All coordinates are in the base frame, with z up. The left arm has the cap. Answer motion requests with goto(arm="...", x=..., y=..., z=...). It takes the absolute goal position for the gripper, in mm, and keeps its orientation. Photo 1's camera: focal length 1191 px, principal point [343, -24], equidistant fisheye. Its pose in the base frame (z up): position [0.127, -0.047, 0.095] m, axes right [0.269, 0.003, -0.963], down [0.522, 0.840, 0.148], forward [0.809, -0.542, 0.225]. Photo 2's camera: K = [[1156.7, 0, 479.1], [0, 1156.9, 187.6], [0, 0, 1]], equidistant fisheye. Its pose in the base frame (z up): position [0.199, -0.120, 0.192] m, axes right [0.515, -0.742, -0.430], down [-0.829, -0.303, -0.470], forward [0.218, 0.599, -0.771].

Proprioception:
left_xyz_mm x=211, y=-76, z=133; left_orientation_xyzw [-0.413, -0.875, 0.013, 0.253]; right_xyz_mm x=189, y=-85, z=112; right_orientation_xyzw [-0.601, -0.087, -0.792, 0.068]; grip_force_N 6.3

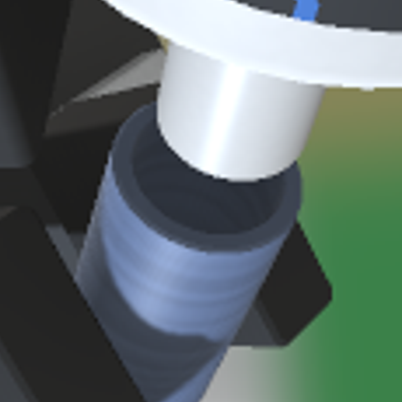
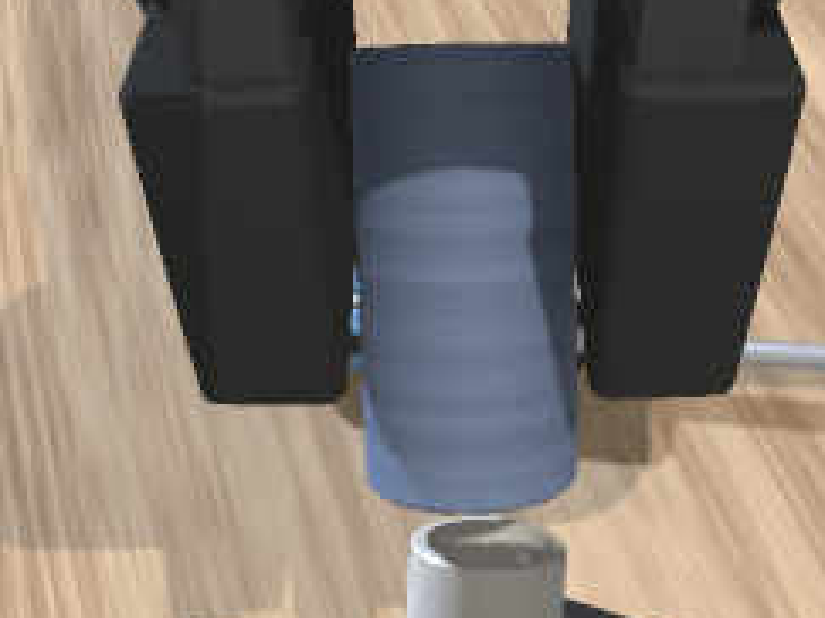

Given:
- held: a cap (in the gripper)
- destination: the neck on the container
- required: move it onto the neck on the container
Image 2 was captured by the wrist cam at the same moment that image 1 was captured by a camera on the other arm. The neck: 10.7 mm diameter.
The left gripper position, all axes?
x=211, y=-76, z=133
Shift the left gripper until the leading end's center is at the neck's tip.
goto(arm="left", x=208, y=-78, z=130)
